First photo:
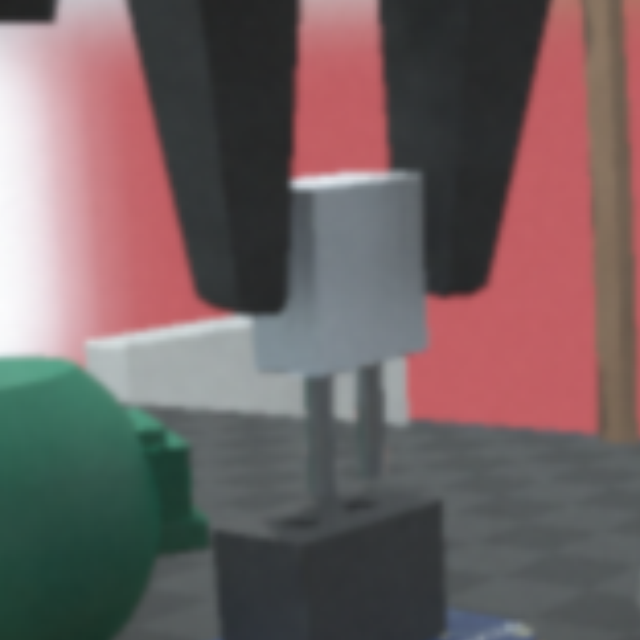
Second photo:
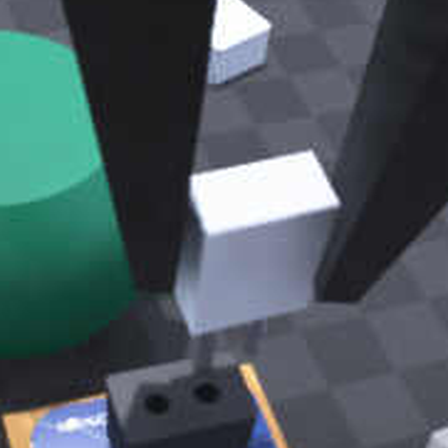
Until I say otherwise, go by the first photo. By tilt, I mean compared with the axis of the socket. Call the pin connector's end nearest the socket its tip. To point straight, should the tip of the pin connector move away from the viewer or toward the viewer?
toward

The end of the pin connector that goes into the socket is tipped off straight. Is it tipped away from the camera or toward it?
away

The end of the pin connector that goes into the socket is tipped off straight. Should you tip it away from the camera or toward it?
toward

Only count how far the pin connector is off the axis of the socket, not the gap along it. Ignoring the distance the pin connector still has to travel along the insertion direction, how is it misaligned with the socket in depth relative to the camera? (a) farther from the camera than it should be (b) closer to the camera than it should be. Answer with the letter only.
a

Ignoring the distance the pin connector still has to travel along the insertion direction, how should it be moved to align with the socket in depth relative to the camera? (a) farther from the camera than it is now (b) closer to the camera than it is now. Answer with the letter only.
b

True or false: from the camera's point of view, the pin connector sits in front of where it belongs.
False

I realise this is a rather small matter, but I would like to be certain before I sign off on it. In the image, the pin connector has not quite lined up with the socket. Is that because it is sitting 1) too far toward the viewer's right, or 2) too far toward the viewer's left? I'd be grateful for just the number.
1

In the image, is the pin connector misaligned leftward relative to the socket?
No
